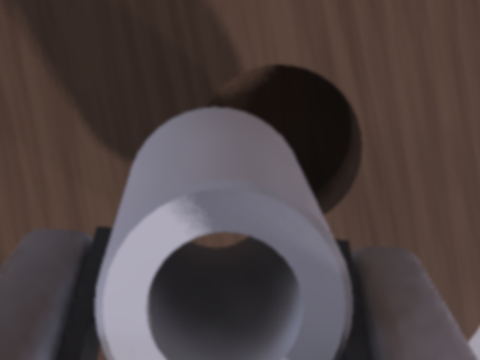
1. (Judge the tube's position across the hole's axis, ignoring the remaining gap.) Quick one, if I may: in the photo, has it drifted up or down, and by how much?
Down, 3 mm
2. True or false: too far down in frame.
True
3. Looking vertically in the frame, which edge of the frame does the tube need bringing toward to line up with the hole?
The top edge
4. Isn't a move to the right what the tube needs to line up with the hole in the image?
Yes
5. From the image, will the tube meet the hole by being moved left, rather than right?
No
